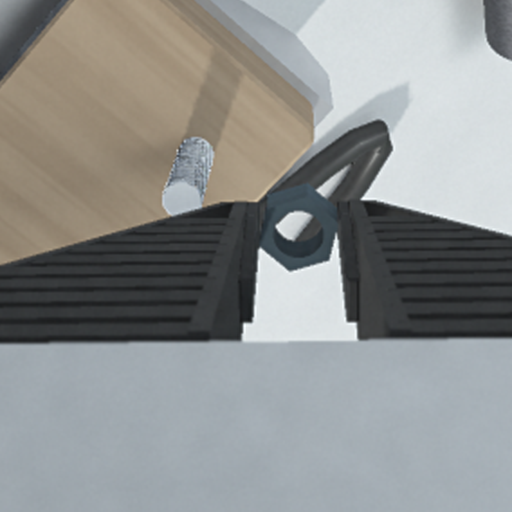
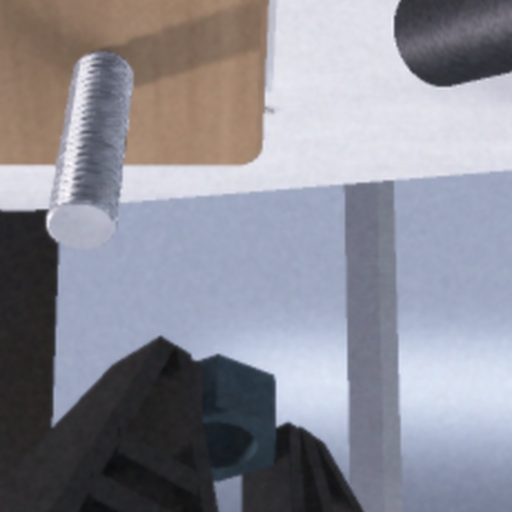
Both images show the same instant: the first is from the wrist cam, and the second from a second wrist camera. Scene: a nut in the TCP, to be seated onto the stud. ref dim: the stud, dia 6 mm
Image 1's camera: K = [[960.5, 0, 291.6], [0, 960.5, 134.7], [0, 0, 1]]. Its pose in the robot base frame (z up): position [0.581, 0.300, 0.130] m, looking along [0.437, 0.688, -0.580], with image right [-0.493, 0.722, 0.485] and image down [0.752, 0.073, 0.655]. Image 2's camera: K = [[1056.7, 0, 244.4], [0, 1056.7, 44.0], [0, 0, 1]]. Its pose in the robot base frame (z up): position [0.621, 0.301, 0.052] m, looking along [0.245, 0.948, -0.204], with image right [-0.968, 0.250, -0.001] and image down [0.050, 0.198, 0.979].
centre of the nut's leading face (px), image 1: (298, 219)
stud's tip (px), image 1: (182, 200)
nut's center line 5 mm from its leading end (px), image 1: (298, 234)
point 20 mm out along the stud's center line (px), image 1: (164, 261)
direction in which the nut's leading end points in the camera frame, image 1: [0.01, -0.33, 0.94]
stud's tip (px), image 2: (81, 227)
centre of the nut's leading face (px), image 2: (217, 391)
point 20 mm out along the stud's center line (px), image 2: (49, 443)
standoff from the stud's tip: 7.5 mm
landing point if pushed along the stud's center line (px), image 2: (218, 319)
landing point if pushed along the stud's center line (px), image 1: (298, 198)

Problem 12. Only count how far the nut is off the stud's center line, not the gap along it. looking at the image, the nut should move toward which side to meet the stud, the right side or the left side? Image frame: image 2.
the left side

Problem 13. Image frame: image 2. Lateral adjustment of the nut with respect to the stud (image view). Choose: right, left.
Left

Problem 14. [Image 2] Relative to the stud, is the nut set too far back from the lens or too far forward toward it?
Too far back from the lens, 11.2 mm.

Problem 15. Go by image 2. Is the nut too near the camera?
No
